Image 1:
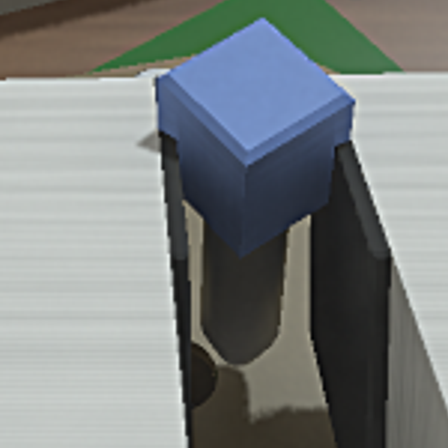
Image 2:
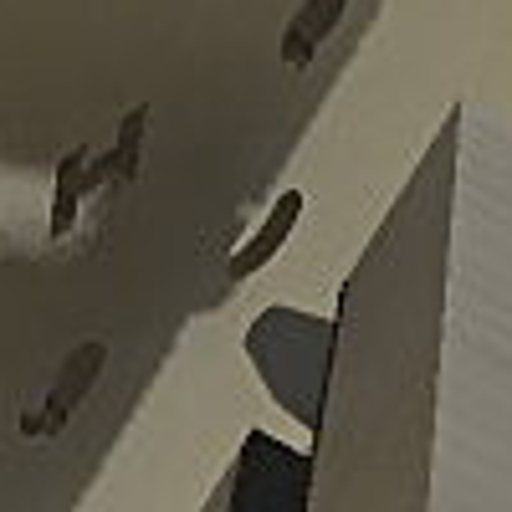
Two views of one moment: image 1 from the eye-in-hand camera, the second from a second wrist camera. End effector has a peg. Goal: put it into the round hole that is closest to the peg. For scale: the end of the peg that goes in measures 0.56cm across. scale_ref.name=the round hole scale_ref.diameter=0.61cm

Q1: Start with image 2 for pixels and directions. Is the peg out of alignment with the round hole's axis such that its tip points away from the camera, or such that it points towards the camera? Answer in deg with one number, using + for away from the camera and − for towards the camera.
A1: 0

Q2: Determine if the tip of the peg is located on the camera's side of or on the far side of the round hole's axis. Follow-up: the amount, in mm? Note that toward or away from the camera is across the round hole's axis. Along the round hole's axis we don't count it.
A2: 2 mm to the far side

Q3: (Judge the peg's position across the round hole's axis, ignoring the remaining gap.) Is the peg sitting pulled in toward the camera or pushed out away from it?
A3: Pushed out away from the camera, 2 mm.
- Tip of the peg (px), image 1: (238, 347)
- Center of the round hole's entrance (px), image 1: (175, 373)
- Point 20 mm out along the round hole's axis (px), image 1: (178, 208)
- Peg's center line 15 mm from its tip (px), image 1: (246, 223)
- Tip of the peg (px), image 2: (261, 325)
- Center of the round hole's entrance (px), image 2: (264, 235)
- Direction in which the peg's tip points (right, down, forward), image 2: [-0.76, -0.59, 0.28]
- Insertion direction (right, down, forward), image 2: [-0.76, -0.59, 0.28]
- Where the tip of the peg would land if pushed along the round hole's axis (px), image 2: (230, 300)
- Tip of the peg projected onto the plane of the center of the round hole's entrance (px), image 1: (236, 364)
